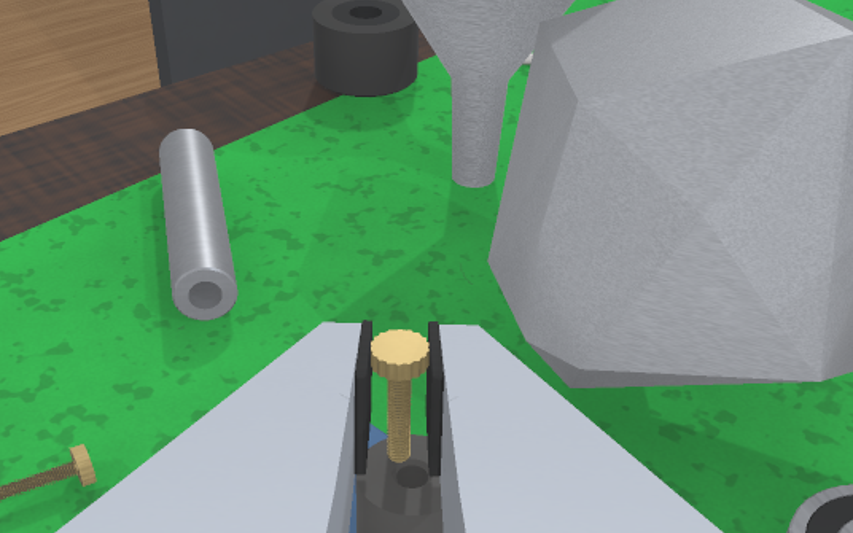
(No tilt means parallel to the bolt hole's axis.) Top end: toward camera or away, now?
away
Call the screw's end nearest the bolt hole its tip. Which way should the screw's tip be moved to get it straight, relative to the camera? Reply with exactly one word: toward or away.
away
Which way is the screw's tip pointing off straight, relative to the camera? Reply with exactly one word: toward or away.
toward
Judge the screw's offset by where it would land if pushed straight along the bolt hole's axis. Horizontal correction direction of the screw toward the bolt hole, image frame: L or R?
R
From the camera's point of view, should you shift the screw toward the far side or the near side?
The near side
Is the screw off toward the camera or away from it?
away
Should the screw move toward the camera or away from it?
toward
